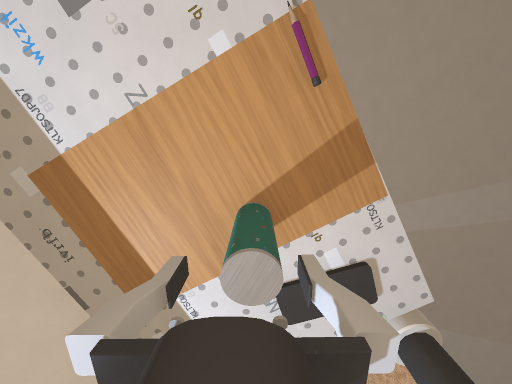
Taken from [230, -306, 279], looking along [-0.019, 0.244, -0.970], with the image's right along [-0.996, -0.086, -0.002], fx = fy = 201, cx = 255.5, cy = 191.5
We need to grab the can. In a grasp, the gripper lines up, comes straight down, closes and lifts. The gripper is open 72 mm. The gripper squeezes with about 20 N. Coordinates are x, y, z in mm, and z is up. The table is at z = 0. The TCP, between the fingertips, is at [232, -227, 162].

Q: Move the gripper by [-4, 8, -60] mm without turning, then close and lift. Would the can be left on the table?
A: Yes.

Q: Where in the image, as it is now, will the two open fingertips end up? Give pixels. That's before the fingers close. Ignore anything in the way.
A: [213, 235] and [288, 234]

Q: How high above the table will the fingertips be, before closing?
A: 102 mm
